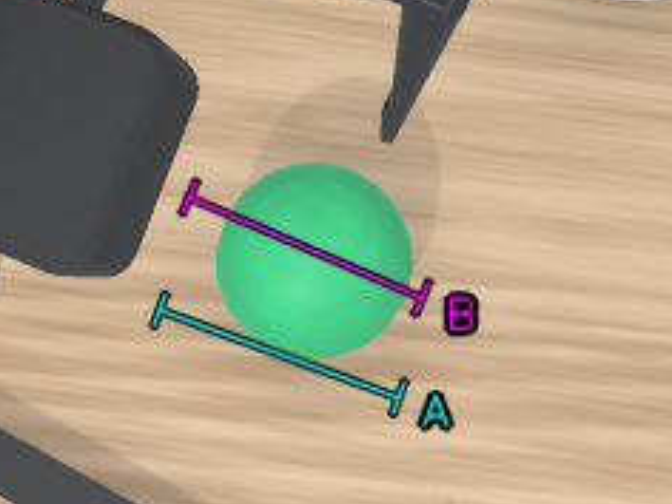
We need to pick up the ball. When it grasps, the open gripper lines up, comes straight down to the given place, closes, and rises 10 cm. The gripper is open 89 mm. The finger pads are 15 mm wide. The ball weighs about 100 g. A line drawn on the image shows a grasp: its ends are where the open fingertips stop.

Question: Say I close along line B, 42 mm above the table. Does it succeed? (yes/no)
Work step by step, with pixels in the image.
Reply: Open fingertips: (189, 197) and (422, 297)
Way in: clear.
The fingers overlap it by 27 mm from their tips.
Width at the pads: 67 mm
Once gripped, the pads press on it about 10° from head-on.
Weight: about 100 g
Center of mass: (314, 261), 2 mm horizontally from the middle of where it's gripped
The pads can hold that.
Answer: yes
